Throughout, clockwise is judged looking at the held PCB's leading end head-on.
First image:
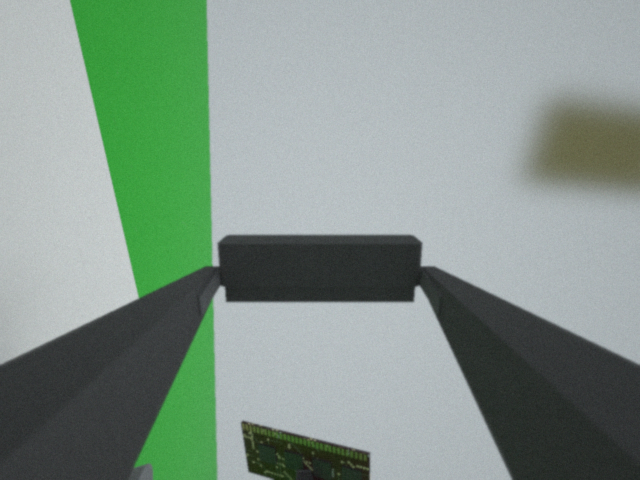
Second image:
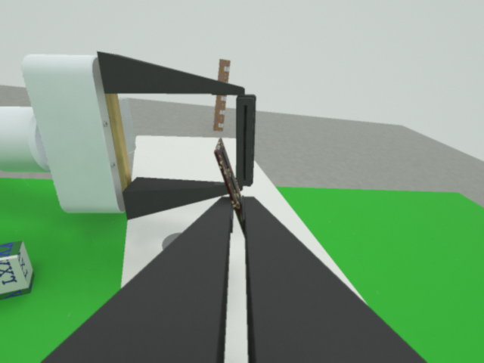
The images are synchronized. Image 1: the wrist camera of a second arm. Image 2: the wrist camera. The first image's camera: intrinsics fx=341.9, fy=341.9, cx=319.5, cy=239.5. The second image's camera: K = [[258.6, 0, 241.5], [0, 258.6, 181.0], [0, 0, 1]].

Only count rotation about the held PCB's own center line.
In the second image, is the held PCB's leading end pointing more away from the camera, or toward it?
away
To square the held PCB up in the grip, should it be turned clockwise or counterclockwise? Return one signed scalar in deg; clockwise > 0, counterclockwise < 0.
-18
